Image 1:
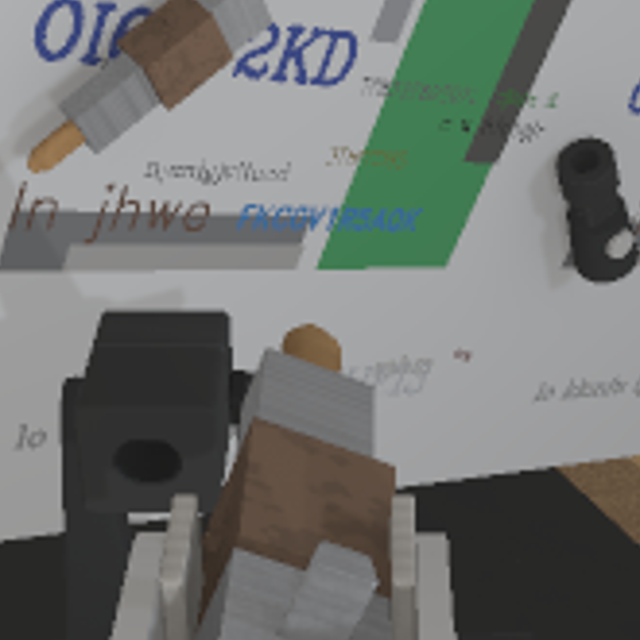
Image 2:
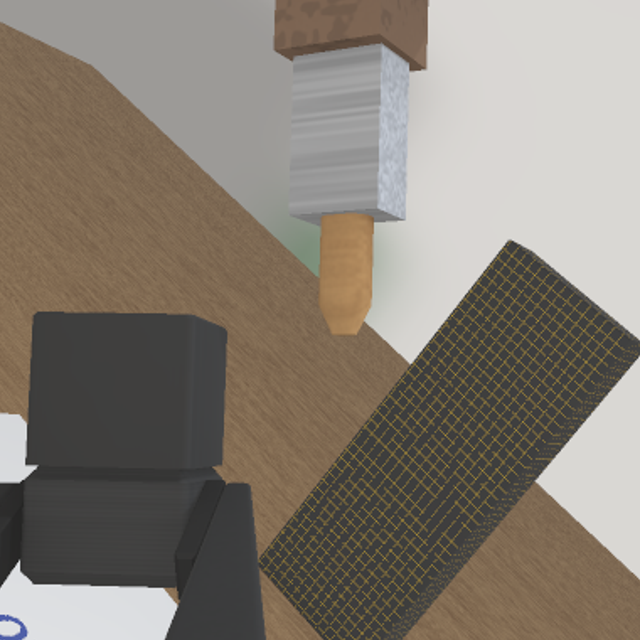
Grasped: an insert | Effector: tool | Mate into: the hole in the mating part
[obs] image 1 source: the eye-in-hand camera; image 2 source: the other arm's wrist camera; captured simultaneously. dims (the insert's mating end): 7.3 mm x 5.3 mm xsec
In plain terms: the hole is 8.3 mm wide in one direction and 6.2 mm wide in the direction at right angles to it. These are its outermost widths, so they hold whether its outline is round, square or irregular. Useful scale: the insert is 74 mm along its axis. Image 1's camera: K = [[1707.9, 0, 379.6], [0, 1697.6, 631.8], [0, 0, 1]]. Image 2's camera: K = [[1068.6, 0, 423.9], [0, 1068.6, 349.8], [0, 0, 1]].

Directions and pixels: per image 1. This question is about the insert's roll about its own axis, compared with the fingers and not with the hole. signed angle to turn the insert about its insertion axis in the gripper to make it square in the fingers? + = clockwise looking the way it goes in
-22°
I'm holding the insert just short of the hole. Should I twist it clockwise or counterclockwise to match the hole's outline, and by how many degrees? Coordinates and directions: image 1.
Counterclockwise, 22 degrees.
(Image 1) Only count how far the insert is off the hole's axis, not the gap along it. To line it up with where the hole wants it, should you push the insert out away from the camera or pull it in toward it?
Push out
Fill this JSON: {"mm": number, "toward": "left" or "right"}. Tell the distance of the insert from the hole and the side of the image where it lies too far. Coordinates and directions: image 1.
{"mm": 18.3, "toward": "right"}
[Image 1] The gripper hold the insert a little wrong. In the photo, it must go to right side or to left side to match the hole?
Left side
